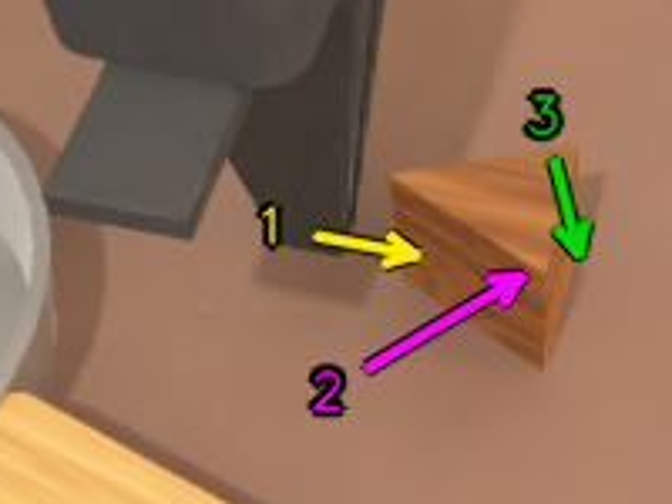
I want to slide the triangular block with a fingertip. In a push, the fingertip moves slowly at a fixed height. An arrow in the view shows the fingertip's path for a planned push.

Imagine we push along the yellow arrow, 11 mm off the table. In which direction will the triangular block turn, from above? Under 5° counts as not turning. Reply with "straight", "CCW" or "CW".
straight
